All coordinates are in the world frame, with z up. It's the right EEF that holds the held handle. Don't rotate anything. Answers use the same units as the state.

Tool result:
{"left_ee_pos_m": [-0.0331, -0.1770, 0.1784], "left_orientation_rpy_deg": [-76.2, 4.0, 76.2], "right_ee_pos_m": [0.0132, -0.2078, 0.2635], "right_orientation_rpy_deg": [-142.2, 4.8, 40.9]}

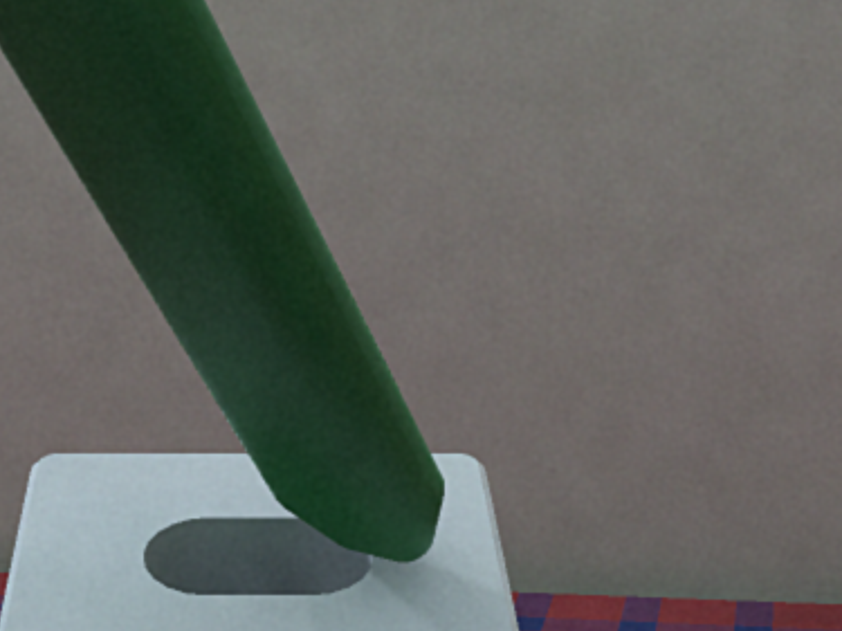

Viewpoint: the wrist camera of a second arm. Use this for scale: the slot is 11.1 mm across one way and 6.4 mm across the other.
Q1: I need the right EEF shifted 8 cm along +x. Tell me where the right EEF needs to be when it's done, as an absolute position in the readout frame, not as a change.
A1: [0.0932, -0.2078, 0.2635]
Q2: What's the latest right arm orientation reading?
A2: [-142.2, 4.8, 40.9]
